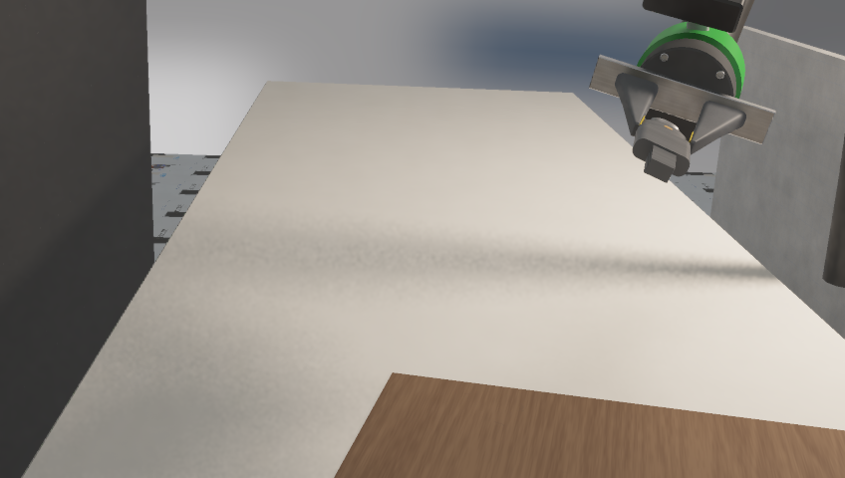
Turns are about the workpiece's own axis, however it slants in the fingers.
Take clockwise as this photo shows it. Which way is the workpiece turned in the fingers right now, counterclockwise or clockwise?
Clockwise
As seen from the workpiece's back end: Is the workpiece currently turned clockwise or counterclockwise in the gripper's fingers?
Counterclockwise
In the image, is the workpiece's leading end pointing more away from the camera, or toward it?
Toward
